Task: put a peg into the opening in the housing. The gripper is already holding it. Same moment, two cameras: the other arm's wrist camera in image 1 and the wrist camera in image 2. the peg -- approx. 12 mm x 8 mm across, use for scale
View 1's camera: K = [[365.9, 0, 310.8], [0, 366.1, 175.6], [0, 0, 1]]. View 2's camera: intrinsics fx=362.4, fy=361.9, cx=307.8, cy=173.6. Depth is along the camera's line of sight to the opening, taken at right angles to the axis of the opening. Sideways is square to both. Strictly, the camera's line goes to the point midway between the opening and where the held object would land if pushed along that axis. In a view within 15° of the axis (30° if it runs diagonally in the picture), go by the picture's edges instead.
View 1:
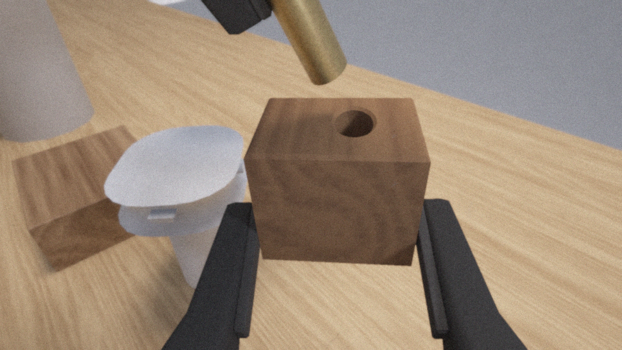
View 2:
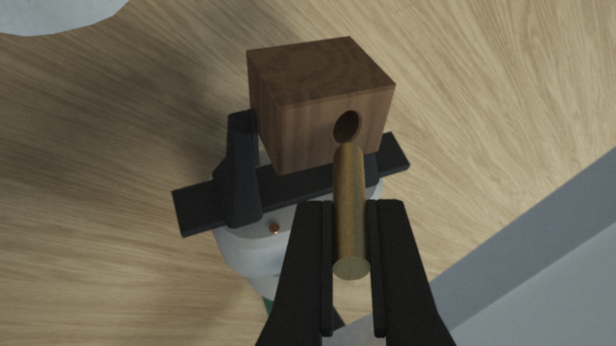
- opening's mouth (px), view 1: [354, 120]
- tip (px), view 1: [328, 69]
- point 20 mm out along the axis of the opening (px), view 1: [356, 23]
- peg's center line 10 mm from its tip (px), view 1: [304, 22]
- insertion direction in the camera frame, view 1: [0.04, 0.79, 0.61]
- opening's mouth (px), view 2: [347, 128]
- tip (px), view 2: [347, 158]
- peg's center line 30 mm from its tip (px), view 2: [351, 261]
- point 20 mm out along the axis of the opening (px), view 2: [381, 176]
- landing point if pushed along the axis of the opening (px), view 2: [330, 132]
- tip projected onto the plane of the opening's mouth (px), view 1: [329, 120]
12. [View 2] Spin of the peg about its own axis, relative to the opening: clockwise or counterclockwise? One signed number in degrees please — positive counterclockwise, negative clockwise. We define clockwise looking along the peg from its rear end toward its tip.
+5
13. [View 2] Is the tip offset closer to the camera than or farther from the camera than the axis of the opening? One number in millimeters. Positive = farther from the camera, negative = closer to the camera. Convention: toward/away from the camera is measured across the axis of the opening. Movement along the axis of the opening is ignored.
-3.0
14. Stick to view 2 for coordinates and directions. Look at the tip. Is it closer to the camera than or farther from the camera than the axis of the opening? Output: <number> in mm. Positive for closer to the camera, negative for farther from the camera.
+3.0
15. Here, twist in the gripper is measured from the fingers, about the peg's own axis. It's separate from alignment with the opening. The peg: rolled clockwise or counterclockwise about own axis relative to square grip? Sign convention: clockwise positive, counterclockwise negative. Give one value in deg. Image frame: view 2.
+5
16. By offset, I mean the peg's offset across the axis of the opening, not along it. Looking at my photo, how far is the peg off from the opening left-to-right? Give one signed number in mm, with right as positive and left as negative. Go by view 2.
-4.5 mm
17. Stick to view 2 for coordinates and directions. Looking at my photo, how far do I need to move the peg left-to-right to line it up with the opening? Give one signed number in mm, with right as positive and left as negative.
+4.5 mm
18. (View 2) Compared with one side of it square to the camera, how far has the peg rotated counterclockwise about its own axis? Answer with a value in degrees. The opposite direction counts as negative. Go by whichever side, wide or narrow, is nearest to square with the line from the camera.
-5
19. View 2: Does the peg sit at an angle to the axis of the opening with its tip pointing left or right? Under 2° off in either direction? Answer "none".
right
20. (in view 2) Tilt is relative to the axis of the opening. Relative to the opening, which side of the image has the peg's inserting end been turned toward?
Right
